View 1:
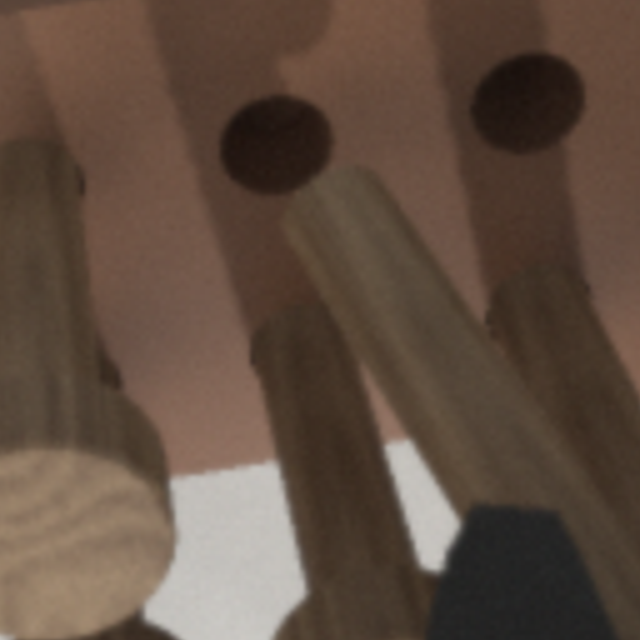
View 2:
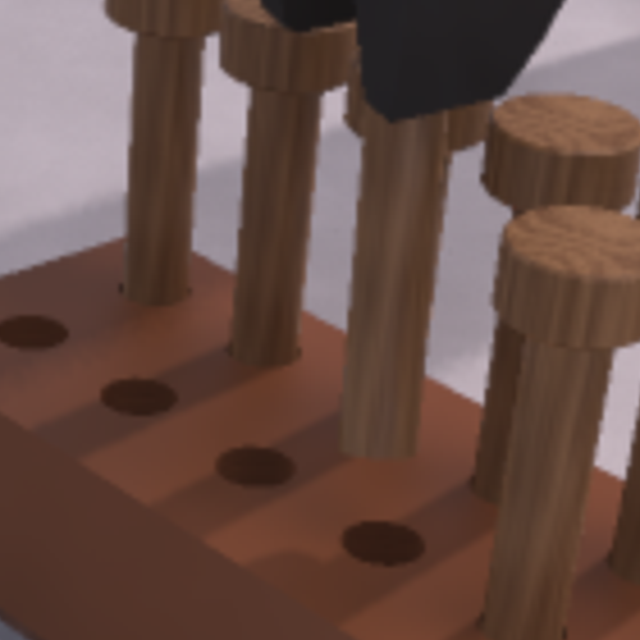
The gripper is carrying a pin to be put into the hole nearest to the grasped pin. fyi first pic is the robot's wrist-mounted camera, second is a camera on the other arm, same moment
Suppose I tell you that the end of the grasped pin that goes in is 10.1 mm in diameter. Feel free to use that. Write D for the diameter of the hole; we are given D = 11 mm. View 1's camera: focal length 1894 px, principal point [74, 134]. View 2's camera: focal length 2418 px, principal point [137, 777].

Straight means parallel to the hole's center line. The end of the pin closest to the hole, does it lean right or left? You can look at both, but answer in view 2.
It leans right.

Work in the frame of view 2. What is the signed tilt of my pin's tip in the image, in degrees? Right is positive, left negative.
1.9°

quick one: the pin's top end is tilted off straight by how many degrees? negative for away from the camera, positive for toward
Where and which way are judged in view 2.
-18.5°

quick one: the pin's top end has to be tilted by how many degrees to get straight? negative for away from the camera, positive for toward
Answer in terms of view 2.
+18.5°

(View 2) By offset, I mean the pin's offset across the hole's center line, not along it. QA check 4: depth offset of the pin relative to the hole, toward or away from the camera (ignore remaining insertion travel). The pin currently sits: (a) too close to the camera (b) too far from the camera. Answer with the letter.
b

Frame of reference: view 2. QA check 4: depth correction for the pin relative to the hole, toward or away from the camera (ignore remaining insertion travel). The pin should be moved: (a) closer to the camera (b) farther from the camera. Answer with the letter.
a

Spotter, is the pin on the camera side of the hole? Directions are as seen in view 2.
No

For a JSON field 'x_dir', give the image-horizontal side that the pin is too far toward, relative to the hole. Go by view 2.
left

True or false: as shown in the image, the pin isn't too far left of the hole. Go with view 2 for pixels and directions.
False
